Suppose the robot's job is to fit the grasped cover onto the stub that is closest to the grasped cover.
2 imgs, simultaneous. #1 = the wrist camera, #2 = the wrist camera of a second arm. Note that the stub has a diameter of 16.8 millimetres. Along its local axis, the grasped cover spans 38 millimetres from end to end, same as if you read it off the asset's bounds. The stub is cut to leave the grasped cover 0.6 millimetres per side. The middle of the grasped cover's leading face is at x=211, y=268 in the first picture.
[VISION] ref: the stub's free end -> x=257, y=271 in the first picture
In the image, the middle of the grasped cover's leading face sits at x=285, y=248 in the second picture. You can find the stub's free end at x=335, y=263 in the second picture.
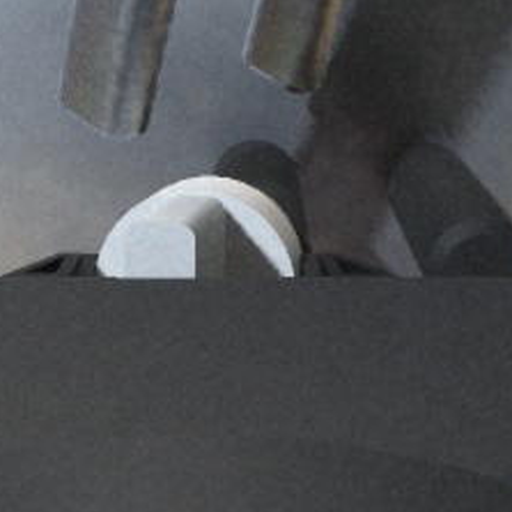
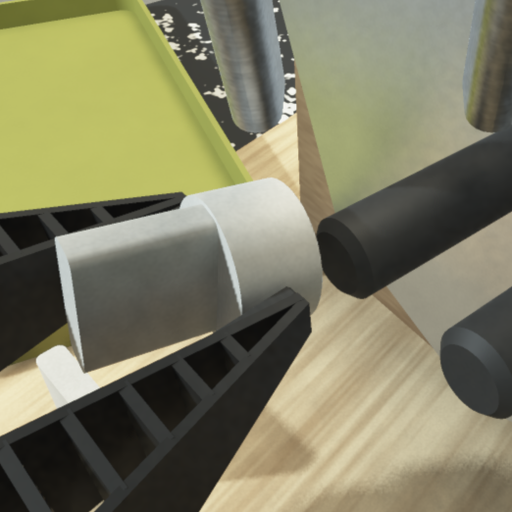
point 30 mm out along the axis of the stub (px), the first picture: x=259, y=352
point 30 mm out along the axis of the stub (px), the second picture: x=192, y=342
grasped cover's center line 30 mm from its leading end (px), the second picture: x=121, y=294
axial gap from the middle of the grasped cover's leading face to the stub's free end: 6.3 mm
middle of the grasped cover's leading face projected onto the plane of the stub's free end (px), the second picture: x=313, y=234
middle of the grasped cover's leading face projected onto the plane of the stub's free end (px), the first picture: x=212, y=254
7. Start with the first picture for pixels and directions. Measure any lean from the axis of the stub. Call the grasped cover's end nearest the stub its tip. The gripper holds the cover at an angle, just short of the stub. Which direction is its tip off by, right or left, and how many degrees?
Right, 7.1 degrees
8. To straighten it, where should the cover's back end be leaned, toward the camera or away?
It should be leaned away from the camera.
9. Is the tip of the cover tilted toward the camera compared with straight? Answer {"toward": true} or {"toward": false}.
{"toward": false}
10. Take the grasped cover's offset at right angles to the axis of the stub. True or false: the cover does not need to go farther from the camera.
False
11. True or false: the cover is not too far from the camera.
True
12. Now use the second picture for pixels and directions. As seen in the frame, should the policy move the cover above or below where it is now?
Below
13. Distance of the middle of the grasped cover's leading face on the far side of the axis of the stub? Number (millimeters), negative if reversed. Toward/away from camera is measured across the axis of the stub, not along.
+2.4
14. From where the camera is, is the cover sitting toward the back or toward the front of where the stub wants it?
back
